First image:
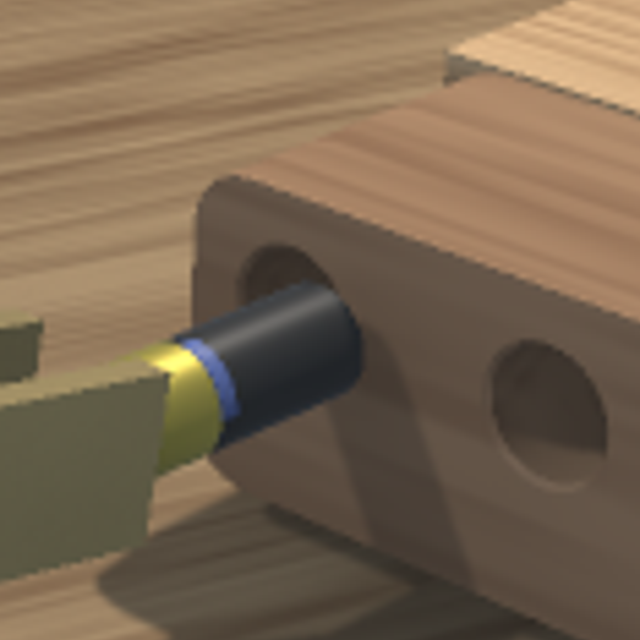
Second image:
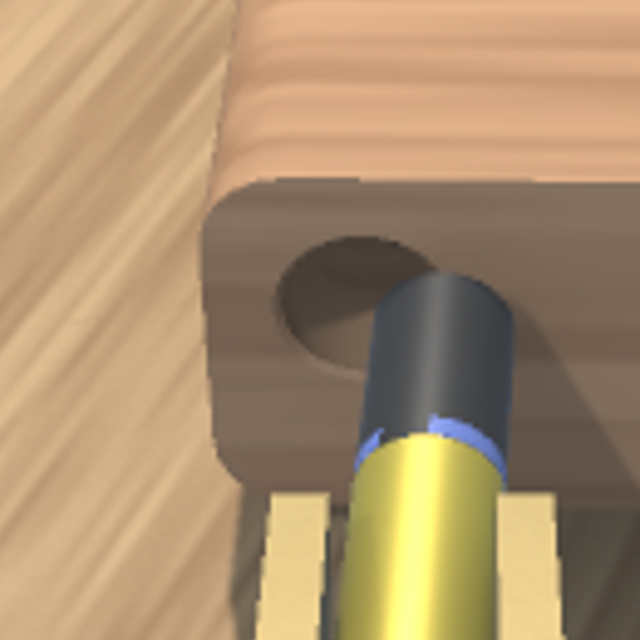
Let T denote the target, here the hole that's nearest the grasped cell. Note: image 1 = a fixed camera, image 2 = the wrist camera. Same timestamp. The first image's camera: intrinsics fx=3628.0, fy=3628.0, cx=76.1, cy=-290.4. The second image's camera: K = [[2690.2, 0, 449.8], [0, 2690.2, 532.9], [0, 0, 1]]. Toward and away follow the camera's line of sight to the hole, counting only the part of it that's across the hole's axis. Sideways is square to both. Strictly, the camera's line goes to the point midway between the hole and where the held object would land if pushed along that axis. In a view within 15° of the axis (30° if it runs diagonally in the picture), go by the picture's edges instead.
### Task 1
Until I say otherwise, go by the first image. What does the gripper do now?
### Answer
Move the grasped cell 0.003 m up in the image and 0.005 m away from the camera. Then guide it straight in.
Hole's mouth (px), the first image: (290, 315)
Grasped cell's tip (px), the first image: (323, 338)
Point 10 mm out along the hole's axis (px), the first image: (217, 348)
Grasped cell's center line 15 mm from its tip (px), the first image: (207, 388)
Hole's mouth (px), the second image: (364, 310)
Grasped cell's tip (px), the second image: (444, 326)
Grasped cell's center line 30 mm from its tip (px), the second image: (418, 606)
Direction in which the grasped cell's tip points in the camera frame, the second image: [0.05, -0.67, 0.74]
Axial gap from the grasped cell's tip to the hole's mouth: 0.003 m
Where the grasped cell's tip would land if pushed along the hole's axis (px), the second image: (445, 304)
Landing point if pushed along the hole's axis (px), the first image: (342, 329)
